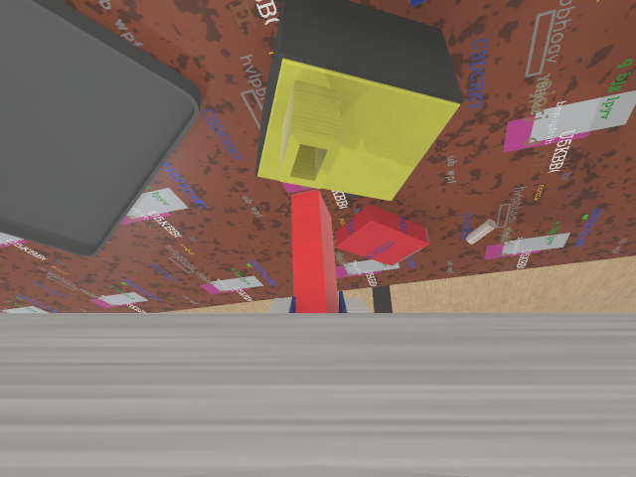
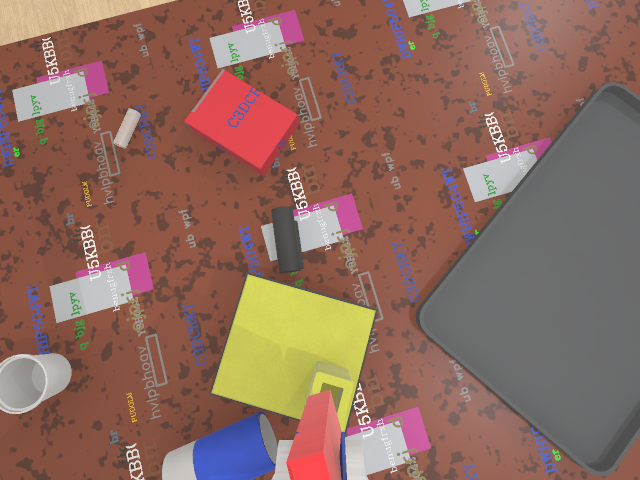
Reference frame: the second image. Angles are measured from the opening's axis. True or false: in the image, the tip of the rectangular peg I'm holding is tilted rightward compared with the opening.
True

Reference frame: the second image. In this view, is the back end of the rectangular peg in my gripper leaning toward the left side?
Yes

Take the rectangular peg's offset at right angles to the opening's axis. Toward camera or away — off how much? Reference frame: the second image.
2 mm toward the camera.

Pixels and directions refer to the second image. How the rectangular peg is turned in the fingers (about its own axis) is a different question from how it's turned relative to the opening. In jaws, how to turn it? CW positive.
+16°

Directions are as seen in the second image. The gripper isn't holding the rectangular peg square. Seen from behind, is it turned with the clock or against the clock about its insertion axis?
It's turned against the clock.

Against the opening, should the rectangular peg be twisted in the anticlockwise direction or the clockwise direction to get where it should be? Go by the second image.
clockwise

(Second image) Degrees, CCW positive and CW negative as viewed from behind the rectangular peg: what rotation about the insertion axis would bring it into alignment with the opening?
-32°

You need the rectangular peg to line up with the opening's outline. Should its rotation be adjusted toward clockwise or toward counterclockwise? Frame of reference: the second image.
It should be adjusted toward clockwise.

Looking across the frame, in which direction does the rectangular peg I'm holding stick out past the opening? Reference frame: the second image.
To the left.

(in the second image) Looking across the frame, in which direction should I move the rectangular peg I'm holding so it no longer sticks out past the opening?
To the right.

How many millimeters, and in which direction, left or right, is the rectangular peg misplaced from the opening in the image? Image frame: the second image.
1 mm, left
